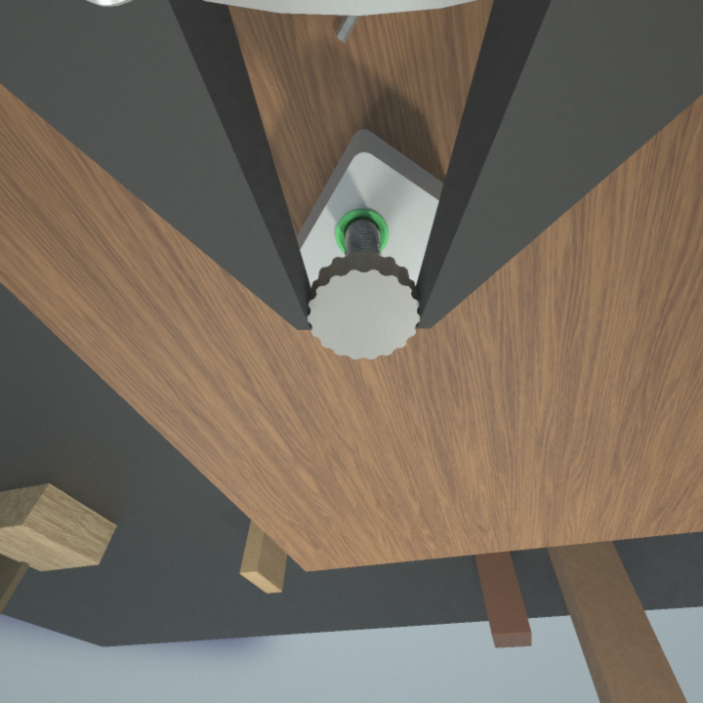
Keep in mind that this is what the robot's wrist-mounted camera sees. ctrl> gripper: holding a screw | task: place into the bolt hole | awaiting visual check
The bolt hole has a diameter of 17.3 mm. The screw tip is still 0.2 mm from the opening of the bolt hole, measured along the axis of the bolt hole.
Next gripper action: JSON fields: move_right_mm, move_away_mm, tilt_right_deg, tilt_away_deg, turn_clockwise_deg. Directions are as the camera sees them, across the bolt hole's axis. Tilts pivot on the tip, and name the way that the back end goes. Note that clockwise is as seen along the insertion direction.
{"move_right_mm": -0.3, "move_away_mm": 0.1, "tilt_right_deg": 0, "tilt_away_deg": 0, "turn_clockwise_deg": 0}
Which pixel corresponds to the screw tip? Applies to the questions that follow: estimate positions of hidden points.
(362, 235)
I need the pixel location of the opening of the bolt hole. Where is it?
(361, 235)
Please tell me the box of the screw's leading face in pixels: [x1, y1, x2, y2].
[347, 220, 378, 250]
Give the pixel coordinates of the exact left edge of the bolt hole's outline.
(343, 236)
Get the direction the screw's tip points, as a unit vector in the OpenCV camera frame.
[0.01, -0.66, 0.75]
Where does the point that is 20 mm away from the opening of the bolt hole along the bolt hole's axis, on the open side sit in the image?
(362, 257)
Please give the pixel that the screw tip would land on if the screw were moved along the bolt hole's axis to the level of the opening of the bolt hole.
(362, 235)
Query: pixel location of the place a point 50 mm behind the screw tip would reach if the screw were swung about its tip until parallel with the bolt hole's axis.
(363, 297)
